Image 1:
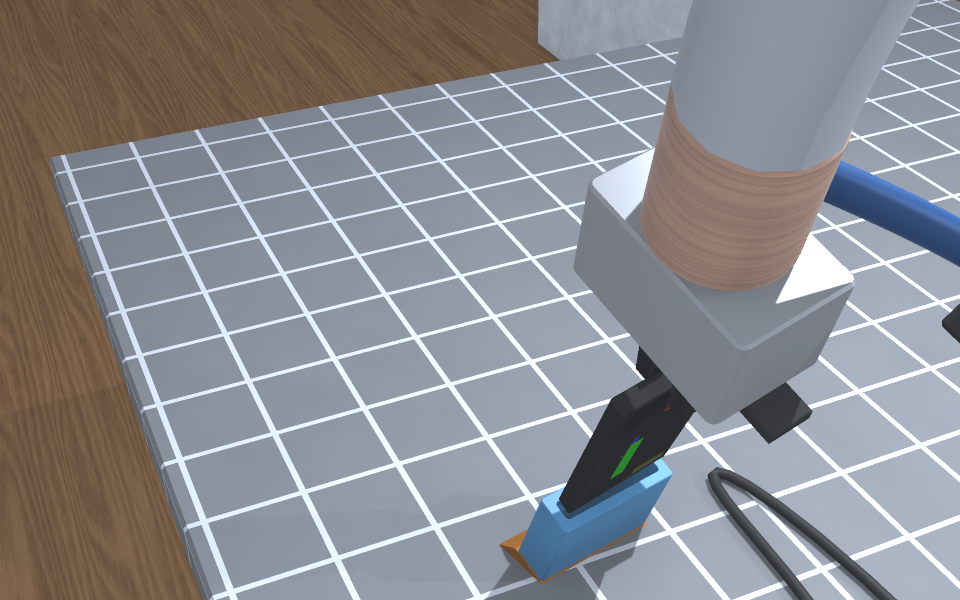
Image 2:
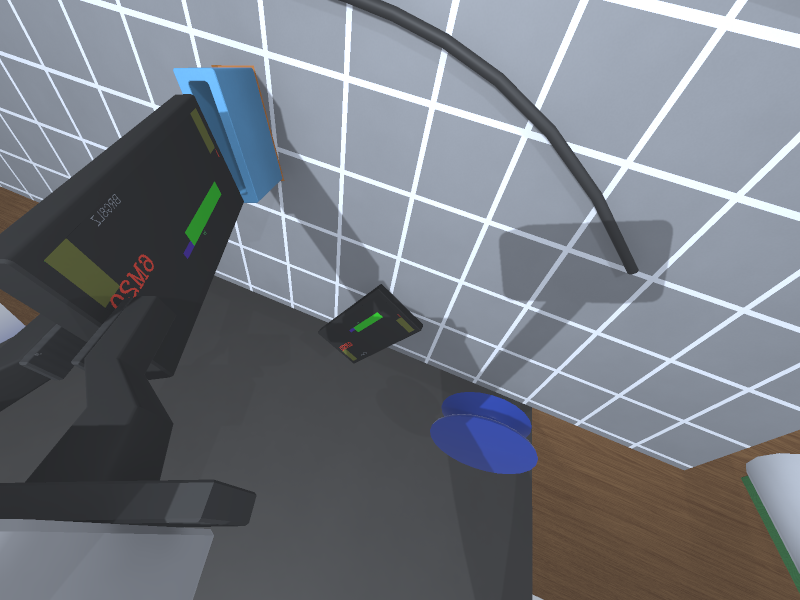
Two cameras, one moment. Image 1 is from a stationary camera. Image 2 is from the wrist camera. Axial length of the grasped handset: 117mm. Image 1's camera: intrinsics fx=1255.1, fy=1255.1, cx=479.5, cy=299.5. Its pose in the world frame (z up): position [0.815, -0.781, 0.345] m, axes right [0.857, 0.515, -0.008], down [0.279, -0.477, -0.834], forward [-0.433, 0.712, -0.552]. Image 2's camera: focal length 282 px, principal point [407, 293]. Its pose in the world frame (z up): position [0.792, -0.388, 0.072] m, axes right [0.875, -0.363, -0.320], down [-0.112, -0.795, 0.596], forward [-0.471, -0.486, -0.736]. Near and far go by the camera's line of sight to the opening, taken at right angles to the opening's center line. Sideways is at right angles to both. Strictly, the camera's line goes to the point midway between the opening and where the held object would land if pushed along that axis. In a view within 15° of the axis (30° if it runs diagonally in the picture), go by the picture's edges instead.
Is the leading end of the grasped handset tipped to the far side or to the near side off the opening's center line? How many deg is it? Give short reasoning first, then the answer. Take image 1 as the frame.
Leading end at [612, 476]
50 mm back along its center line: [636, 437]
If it were straight, that would be at [642, 417]
The difference has a component of 19.5 px to the near side
At about 1.76 px/mm, that's 19.5 / 1.76 = 11.1 mm
Its tail end leans asin(11.1 / 50) = 13° that way, so its leading end points to the far side
Answer: Far side, 13°
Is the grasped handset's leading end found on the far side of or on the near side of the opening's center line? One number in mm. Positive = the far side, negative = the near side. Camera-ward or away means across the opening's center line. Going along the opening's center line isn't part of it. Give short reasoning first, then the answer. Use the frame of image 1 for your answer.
Image 1: leading end at [612, 476], opening at [608, 486]
Image 2: leading end at [214, 155], opening at [221, 144]
Let g be the gap along the axis, d the offset away from image 1's camera, and s the offset to the right in image 1
s ≈ -0.5 mm
In image 1 it looks 4.7 mm out along the axis: 0.59 g + 0.81 d = 4.7
In image 2 it looks 3.4 mm across the axis (down is positive): -0.99 d - 0.16 s = 3.4
Solving: g = 12.6 mm, d = -3.4 mm
Answer: -3.4
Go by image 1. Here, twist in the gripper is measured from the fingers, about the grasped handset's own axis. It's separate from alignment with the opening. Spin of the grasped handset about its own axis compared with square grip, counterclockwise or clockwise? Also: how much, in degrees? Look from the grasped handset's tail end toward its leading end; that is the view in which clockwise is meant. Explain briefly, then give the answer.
Across its leading end, its midline runs from [607, 470] to [616, 483]
Square in the fingers, that would run from [607, 470] to [617, 483]
So it's rolled about 1° clockwise
Answer: Clockwise, 1°
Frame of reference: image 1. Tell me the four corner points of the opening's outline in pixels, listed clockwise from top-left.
[555, 503], [646, 454], [659, 469], [567, 519]
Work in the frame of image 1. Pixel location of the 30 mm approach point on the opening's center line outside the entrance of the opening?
[626, 452]
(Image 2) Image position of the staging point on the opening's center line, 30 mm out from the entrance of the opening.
[191, 157]
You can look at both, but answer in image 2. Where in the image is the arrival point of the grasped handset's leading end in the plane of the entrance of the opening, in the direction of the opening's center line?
[225, 150]
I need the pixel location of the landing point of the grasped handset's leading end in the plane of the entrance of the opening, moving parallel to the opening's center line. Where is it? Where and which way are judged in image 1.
[605, 490]
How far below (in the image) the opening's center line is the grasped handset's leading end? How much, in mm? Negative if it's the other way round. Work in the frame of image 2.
3.4
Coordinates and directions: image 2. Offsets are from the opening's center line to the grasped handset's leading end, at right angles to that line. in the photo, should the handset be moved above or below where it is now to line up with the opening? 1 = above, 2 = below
1
